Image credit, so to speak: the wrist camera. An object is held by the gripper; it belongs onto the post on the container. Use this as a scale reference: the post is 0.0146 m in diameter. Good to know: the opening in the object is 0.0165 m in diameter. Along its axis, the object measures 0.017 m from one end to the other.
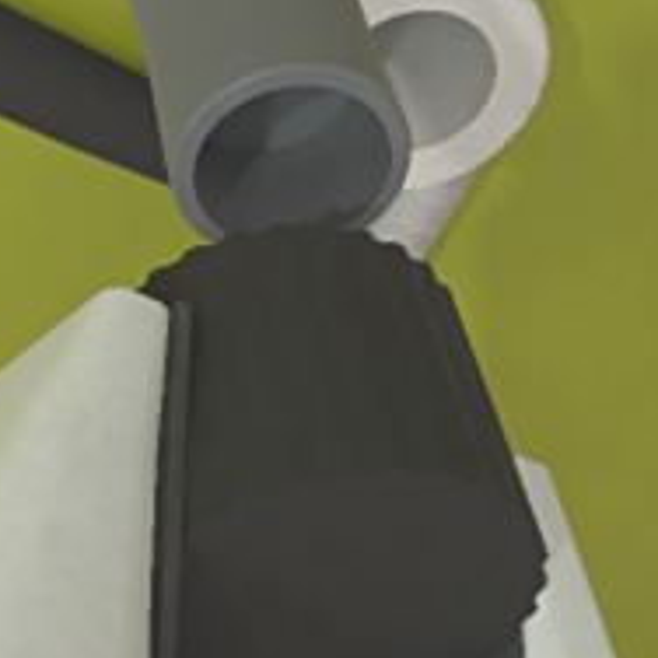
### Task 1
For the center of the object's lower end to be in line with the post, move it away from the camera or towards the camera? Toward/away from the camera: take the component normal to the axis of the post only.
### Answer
towards
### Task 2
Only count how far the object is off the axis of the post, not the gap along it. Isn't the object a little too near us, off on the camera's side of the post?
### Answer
No
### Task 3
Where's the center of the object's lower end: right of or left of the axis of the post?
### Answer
left
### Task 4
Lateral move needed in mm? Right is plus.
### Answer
4 mm
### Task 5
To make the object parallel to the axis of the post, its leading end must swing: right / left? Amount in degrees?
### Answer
0°
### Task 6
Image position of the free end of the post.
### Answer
[293, 168]
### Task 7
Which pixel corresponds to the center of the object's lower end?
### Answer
[276, 369]
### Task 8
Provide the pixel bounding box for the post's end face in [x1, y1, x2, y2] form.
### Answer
[170, 66, 412, 262]
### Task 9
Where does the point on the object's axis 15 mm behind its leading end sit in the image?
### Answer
[328, 583]
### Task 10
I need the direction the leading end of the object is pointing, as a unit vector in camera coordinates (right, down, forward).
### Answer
[-0.13, -0.48, 0.87]
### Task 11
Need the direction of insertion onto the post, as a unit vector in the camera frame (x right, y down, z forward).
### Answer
[-0.13, -0.48, 0.87]
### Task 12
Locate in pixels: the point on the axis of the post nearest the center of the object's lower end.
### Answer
[334, 309]
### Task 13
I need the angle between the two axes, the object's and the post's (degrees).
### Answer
0°
